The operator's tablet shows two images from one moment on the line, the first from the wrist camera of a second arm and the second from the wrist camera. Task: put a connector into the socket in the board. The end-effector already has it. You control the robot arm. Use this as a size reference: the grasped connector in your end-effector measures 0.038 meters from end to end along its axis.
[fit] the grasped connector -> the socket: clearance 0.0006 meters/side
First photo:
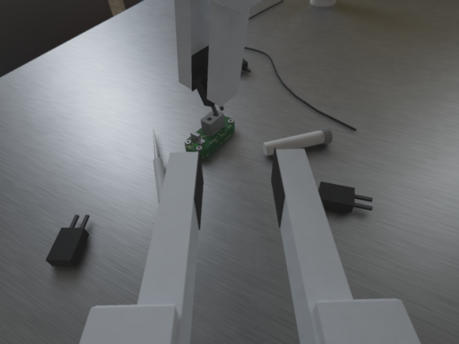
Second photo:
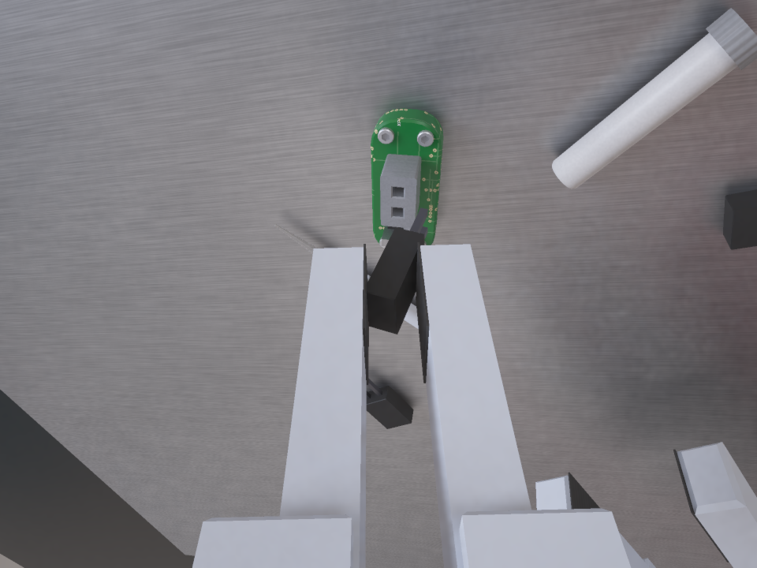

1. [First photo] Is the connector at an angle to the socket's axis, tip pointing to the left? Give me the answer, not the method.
No
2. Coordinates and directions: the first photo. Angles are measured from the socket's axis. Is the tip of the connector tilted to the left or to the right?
The tip is tilted to the right.
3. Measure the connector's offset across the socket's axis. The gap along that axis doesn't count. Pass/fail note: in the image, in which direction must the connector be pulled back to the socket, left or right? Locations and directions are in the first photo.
Left
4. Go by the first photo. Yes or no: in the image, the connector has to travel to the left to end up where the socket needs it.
Yes
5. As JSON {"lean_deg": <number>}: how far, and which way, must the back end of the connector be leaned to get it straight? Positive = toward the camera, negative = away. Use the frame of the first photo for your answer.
{"lean_deg": 1.9}
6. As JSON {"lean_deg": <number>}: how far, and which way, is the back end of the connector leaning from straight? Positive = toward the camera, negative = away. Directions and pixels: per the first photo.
{"lean_deg": -1.9}
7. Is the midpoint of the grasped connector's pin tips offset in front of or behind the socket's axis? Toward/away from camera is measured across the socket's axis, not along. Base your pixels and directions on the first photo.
In front
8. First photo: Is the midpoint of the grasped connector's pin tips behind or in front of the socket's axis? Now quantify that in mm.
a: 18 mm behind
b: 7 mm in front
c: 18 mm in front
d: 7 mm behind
b
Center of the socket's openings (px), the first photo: (212, 116)
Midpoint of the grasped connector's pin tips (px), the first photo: (219, 112)
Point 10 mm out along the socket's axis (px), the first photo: (211, 107)
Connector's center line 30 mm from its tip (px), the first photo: (207, 83)
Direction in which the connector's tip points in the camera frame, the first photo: [0.31, 0.64, 0.70]
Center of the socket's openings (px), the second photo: (397, 203)
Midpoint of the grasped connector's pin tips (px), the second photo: (424, 220)
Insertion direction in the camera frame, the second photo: [0.17, -0.68, 0.72]
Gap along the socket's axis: 8 mm
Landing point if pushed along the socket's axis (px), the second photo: (426, 205)
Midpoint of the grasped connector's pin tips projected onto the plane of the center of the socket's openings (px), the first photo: (220, 120)
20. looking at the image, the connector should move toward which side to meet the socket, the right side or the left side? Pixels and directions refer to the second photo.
the left side
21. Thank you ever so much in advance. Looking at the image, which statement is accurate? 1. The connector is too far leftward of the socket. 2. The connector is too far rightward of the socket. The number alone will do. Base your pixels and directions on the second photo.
2
